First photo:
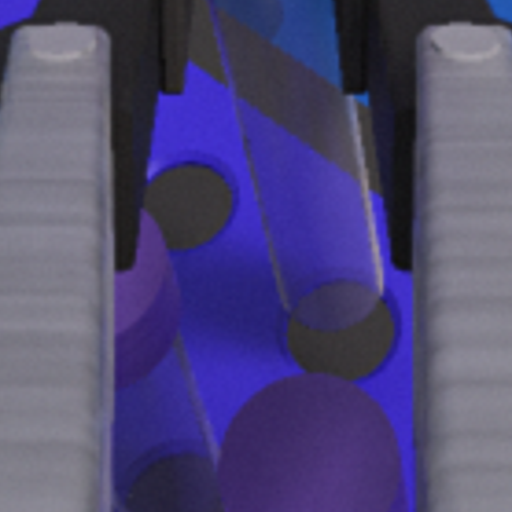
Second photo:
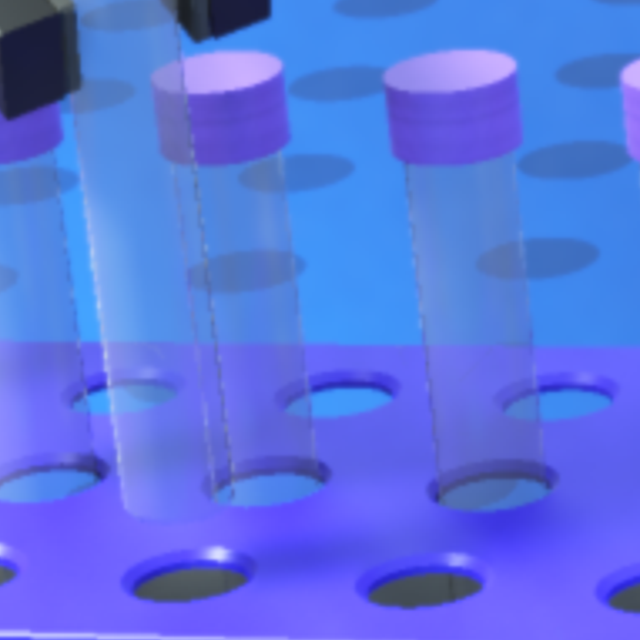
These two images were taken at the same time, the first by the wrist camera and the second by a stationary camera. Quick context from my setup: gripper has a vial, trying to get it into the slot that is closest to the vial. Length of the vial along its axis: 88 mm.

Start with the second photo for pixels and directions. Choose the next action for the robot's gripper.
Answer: It's lined up and straight, so slide it straight in.
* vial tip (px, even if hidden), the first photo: (331, 285)
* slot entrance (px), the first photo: (338, 325)
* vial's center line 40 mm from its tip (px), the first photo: (287, 69)
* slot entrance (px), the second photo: (189, 575)
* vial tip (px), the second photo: (180, 505)
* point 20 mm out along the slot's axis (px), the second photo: (167, 405)
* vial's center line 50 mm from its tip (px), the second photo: (125, 67)
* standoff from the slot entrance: 8 mm
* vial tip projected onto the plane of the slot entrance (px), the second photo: (189, 576)
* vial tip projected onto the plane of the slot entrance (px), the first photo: (339, 322)
